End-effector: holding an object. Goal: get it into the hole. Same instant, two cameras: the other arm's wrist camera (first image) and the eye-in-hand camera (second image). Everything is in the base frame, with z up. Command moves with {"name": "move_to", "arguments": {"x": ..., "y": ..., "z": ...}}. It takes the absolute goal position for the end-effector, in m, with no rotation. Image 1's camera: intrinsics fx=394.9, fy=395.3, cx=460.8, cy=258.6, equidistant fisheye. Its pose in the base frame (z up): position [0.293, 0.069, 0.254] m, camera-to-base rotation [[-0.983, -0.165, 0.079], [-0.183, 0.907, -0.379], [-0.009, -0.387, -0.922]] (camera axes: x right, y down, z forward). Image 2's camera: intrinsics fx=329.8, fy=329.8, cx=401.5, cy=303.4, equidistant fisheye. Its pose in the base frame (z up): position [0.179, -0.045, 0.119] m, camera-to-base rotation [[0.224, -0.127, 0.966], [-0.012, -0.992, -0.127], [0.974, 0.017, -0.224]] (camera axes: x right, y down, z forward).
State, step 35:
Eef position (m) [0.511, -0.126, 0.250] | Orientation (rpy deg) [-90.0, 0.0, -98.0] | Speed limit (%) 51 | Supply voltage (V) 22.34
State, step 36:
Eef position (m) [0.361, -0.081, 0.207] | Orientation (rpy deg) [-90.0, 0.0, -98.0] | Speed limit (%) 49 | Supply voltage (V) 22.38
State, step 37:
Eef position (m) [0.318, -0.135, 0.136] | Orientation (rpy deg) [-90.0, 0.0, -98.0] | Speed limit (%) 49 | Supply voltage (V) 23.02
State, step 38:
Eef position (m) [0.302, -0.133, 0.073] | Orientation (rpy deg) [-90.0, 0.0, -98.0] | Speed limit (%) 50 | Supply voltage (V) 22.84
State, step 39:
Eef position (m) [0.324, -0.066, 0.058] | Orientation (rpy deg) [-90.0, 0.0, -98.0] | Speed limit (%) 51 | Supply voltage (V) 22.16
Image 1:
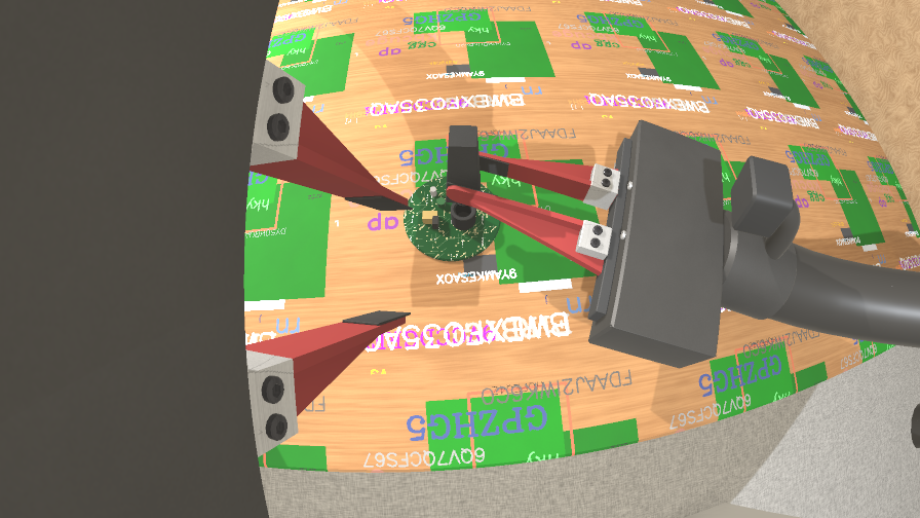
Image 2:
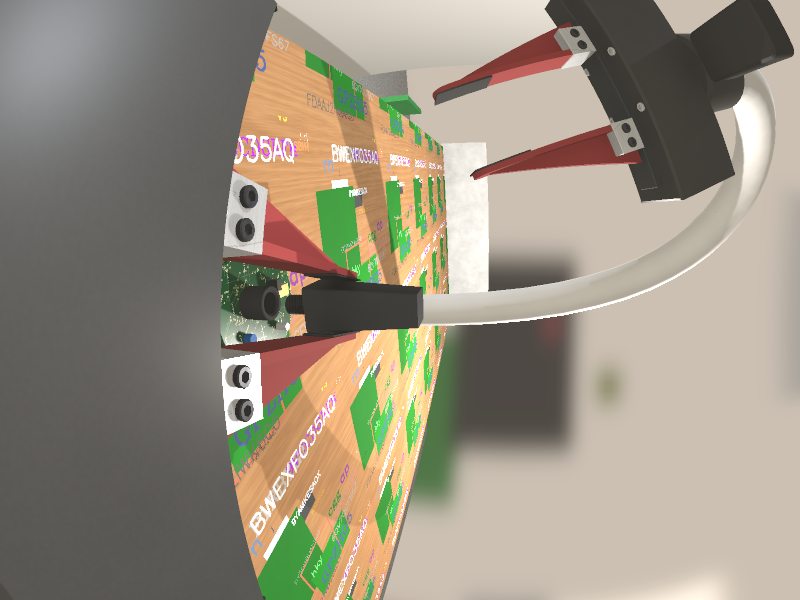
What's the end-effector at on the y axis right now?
-0.066 m
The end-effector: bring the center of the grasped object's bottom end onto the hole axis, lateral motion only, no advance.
{"name": "move_to", "arguments": {"x": 0.324, "y": -0.066, "z": 0.058}}
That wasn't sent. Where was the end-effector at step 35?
[0.511, -0.126, 0.250]
